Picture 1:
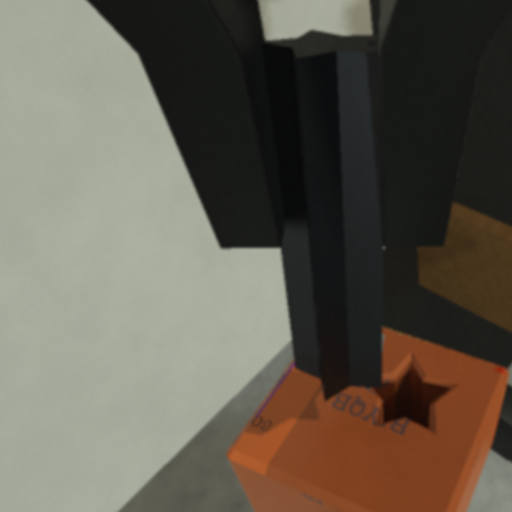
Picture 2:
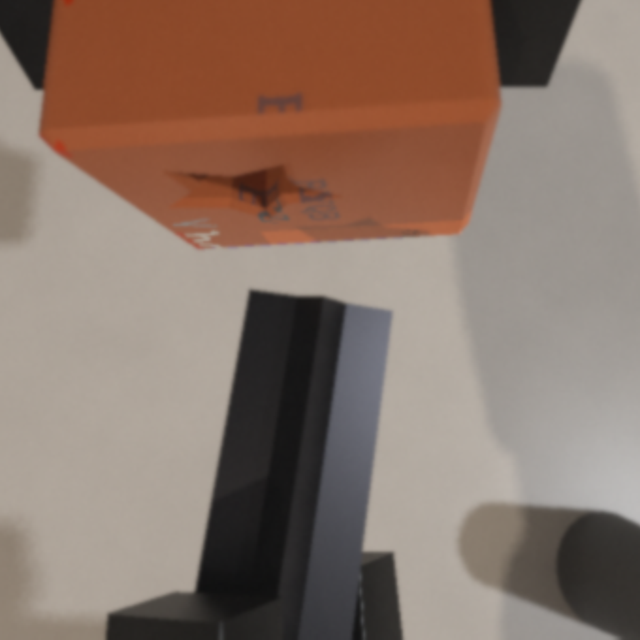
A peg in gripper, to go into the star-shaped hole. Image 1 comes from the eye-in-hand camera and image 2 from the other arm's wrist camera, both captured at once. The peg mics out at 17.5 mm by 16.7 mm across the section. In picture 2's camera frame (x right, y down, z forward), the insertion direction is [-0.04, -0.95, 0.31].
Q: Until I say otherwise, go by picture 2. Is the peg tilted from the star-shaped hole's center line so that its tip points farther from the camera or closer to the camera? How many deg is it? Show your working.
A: If it were straight, the peg would be seen about 82° from end-on
It's seen about 86° from end-on
Its tail end leans 86 - 82 = 4° farther from the camera, so its tip points closer to the camera
Answer: 4 degrees closer

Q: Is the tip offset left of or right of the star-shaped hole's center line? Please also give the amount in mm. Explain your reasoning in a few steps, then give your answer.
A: Tip at (320, 301), star-shaped hole at (247, 193)
Gap along the axis ≈ 11.3 mm
Pushed straight in, it lands at (318, 214)
Its miss has a component of 70.6 px right
Scale that way ≈ 8.2 px/mm
Offset = 70.6 / 8.2 = 8.6 mm
Answer: 8.6 mm right

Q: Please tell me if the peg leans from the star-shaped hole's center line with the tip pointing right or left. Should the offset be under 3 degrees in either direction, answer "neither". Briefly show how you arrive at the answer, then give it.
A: Tip at (320, 301)
30 mm back along its center line: (279, 566)
If it were straight, that would be at (326, 573)
The difference has a component of 45.8 px left
At about 8.97 px/mm, that's 45.8 / 8.97 = 5.1 mm
Its tail end leans asin(5.1 / 30) = 10° that way, so its tip points right
Answer: Right

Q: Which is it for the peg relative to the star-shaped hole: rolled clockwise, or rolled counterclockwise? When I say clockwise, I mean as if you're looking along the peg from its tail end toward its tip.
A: Counterclockwise

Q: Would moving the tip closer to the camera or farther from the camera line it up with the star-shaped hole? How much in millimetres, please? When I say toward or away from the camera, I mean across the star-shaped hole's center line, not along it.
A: 9.0 mm closer

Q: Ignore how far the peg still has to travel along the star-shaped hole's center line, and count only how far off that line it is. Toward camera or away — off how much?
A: 9.0 mm away from the camera.
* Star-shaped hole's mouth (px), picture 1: (406, 393)
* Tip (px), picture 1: (343, 368)
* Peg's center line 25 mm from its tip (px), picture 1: (337, 255)
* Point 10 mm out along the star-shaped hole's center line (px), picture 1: (407, 364)
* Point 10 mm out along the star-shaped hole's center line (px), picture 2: (246, 279)
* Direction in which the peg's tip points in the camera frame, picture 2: [0.14, -0.96, 0.24]
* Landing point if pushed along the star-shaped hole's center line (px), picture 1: (347, 401)
